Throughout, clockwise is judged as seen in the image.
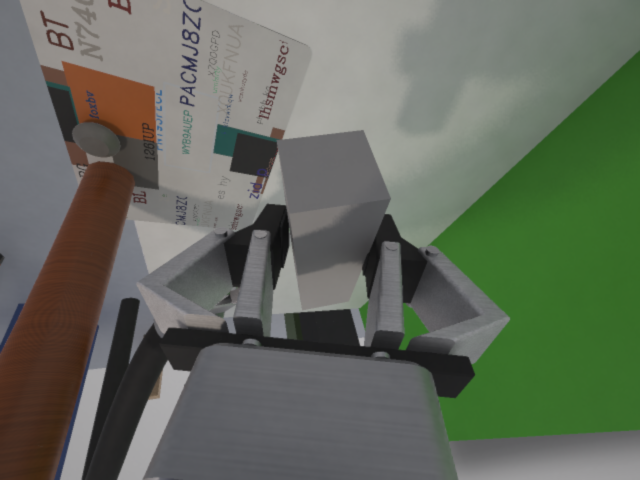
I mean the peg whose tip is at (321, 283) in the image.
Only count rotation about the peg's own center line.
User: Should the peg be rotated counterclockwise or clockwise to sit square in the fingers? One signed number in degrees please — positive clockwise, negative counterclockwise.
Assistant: +16.4
